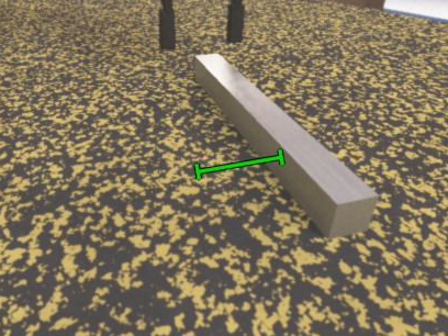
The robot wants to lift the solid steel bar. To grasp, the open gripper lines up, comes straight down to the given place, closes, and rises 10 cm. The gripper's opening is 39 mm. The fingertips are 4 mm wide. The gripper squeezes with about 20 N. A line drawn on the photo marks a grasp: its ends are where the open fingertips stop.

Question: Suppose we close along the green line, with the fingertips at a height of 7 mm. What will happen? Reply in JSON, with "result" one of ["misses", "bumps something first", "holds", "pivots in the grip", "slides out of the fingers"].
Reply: {"result": "bumps something first"}
